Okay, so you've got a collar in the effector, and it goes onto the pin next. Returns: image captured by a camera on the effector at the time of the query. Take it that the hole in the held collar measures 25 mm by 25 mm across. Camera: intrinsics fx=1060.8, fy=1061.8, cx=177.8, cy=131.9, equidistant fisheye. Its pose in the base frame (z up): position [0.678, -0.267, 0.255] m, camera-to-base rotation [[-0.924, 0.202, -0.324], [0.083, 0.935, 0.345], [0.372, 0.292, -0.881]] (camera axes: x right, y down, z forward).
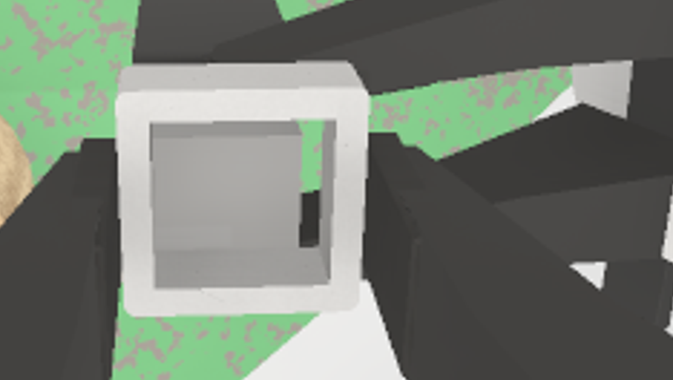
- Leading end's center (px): (237, 172)
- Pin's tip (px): (223, 209)
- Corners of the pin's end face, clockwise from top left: (144, 138), (302, 135), (298, 275), (149, 278)
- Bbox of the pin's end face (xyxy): [144, 135, 302, 278]
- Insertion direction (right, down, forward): [0.00, -0.34, 0.94]
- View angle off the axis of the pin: 24 degrees
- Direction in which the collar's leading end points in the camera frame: [0.00, -0.34, 0.94]
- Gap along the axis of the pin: 0.1 mm
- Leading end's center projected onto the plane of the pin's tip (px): (237, 172)

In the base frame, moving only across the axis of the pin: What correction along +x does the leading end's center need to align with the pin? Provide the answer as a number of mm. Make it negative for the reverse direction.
2.3

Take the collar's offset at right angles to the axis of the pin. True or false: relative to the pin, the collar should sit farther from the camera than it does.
True

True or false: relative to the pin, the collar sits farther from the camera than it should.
False

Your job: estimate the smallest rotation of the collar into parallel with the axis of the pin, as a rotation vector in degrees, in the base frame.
[0, 0, 0]

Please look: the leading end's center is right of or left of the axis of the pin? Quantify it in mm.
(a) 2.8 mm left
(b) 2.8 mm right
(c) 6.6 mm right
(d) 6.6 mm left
b

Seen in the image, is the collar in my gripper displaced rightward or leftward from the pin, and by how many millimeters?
Rightward, 2.8 mm

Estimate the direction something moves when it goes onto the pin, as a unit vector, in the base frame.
[-0.37, 0.01, -0.93]
